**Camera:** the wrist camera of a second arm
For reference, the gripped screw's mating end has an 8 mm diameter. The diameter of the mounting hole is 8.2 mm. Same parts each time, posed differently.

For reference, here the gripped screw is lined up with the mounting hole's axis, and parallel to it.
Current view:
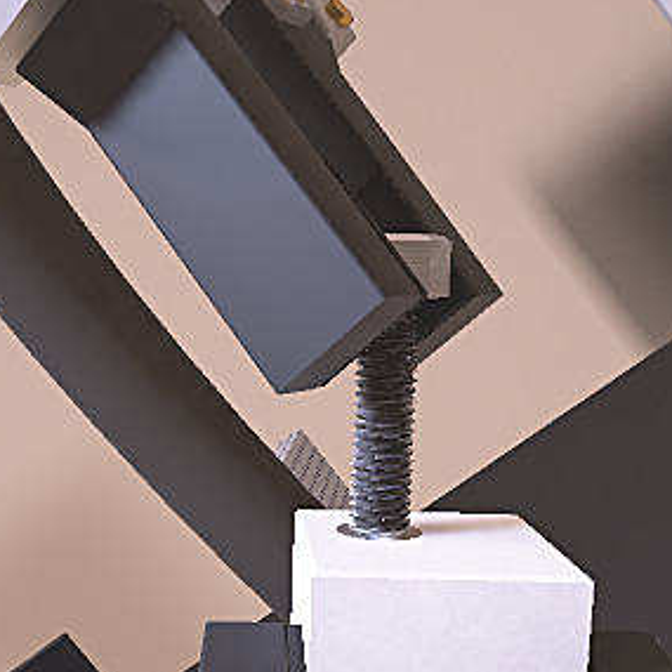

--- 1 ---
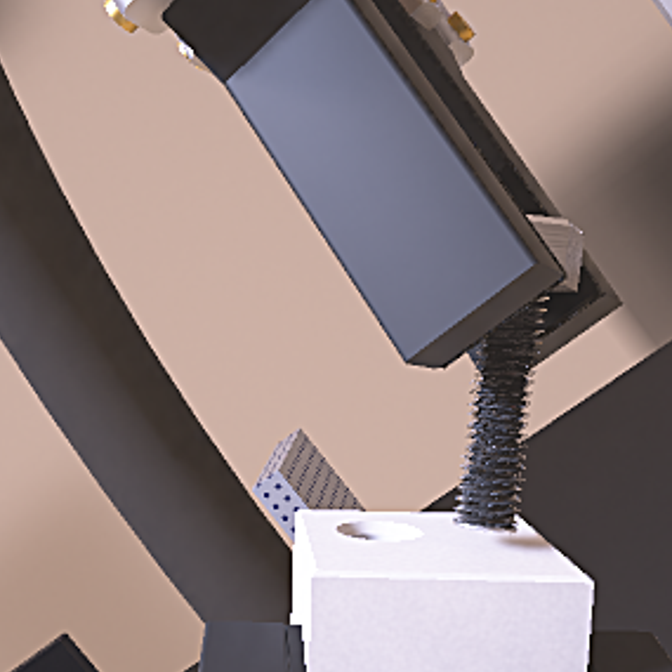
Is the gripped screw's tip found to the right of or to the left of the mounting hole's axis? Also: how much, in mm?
Right, 12.8 mm
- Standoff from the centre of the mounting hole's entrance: 2.2 mm

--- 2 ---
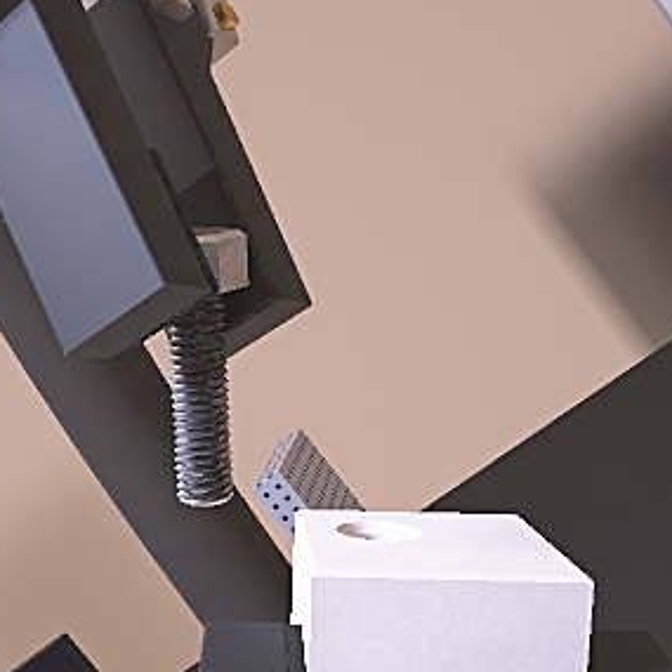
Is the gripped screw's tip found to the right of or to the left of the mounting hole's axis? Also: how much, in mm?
Left, 23.1 mm
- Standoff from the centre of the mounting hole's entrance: 0.7 mm

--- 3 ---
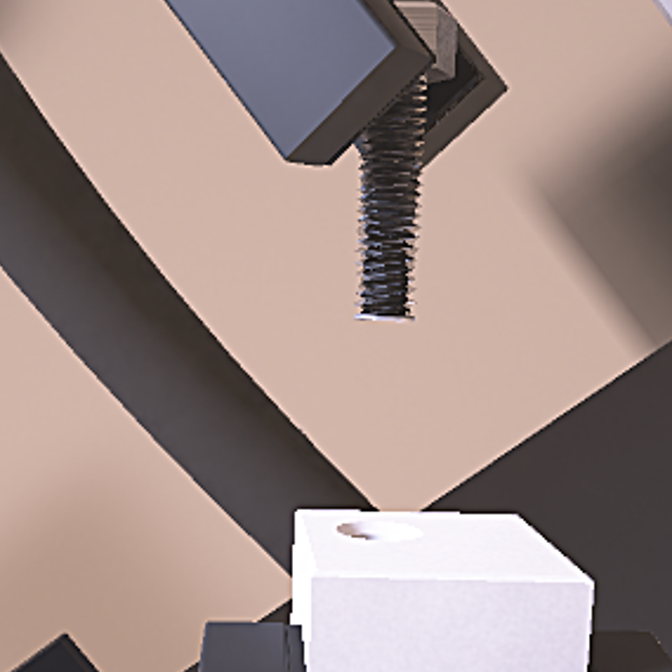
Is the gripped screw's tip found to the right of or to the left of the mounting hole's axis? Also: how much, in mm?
Left, 0.6 mm
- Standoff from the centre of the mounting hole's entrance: 26.4 mm

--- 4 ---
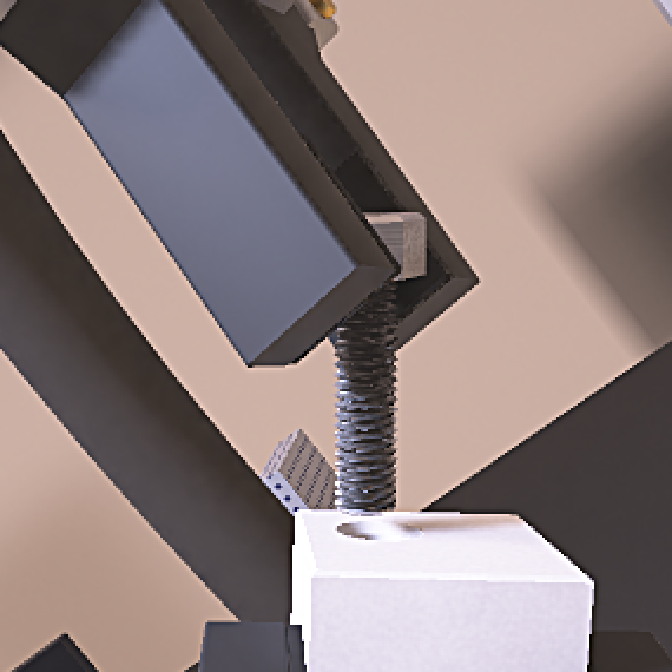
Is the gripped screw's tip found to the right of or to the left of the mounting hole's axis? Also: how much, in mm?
Left, 1.8 mm
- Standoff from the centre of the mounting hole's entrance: 2.7 mm

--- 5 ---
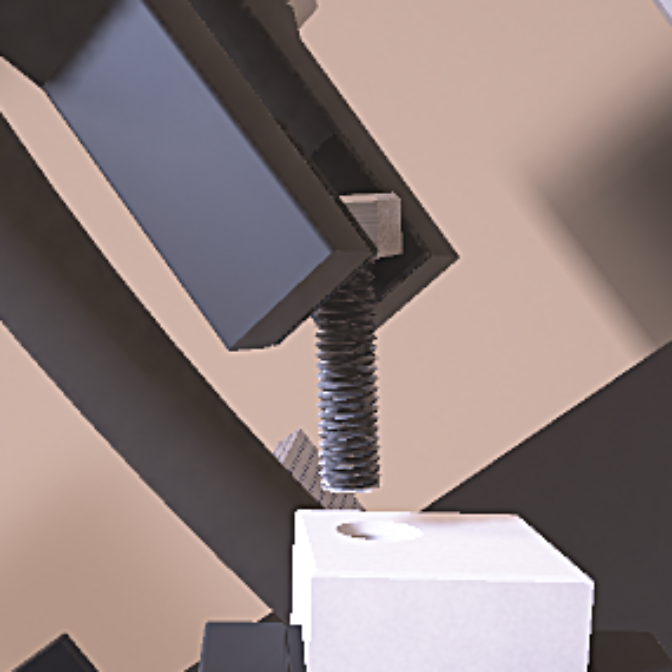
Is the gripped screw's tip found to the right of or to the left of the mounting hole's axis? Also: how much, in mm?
Left, 3.9 mm
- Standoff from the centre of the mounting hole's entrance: 4.9 mm

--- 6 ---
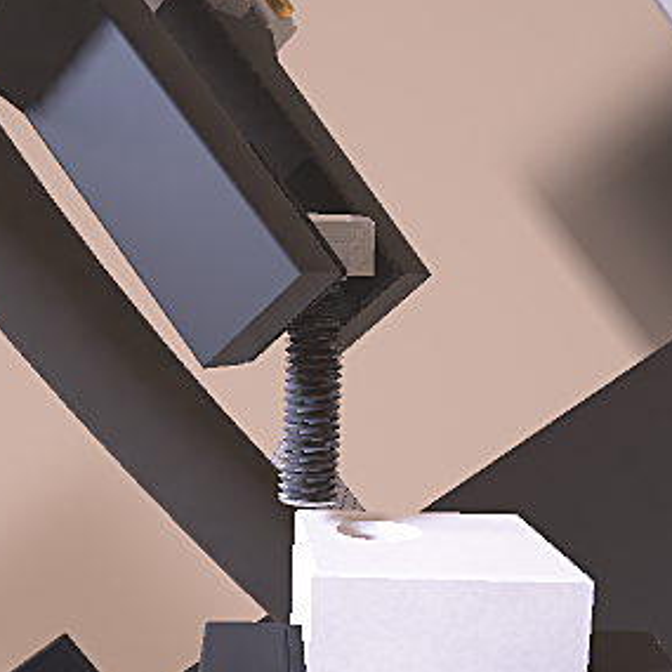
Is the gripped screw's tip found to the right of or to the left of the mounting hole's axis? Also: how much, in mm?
Left, 9.2 mm
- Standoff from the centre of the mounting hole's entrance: 2.5 mm
